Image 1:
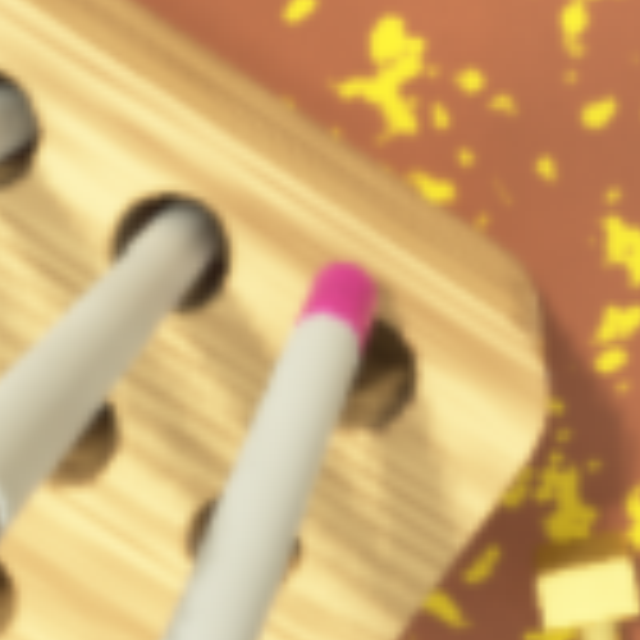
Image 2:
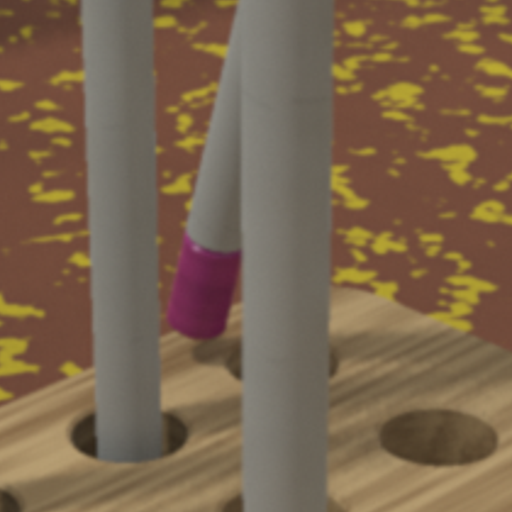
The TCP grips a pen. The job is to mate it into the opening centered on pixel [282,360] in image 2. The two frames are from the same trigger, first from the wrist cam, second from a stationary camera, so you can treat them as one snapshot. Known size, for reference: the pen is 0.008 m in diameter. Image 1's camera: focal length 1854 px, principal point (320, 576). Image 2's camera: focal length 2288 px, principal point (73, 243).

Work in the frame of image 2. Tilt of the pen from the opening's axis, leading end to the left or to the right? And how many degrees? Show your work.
Leading end at (194, 326)
20 mm back along its center line: (225, 199)
If it were straight, that would be at (192, 185)
The difference has a component of 32.8 px to the right
At about 7.94 px/mm, that's 32.8 / 7.94 = 4.1 mm
Its tail end leans asin(4.1 / 20) = 12° that way, so its leading end points to the left
Answer: Left, 12 degrees

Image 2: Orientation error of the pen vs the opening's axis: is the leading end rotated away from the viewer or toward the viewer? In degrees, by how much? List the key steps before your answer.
If it were straight, the pen would be seen about 63° from end-on
It's seen about 55° from end-on
Its tail end leans 63 - 55 = 8° toward the viewer, so its leading end points away from the viewer
Answer: Away, 8 degrees

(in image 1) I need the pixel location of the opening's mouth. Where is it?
(357, 376)

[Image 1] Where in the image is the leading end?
(346, 290)

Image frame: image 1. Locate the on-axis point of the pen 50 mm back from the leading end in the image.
(258, 517)

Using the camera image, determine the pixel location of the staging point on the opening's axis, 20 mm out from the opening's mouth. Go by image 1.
(345, 421)

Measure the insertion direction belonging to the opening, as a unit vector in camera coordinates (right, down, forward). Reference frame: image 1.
[0.09, -0.35, 0.93]

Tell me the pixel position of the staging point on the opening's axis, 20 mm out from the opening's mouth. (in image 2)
(283, 220)

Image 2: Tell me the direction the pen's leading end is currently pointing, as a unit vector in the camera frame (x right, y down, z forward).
[-0.16, 0.82, 0.55]

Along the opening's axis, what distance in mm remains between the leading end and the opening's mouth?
4.2 mm

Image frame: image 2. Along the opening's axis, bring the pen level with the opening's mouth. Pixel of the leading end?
(195, 354)

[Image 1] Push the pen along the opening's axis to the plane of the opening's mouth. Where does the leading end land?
(348, 282)
